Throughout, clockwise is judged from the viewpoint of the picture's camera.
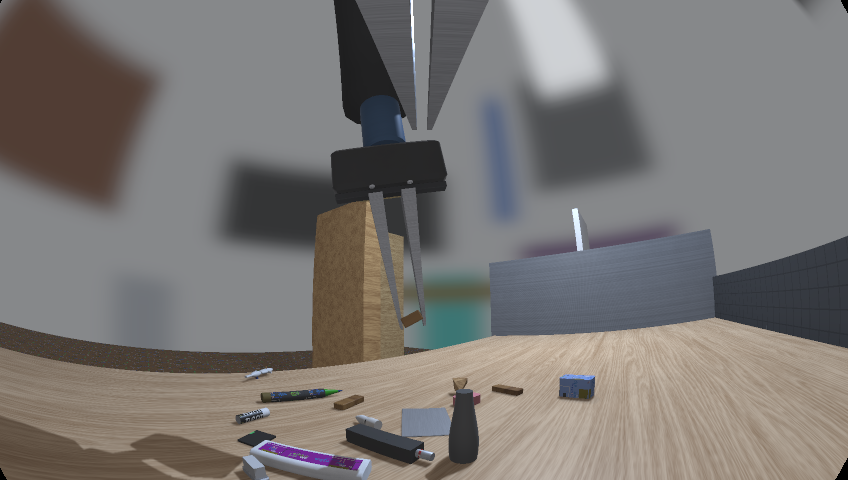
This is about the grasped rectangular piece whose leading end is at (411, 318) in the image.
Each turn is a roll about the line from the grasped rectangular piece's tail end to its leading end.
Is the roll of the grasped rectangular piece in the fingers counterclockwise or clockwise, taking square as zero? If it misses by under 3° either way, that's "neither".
counterclockwise
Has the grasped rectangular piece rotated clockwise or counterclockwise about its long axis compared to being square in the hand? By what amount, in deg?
counterclockwise, 18.9°
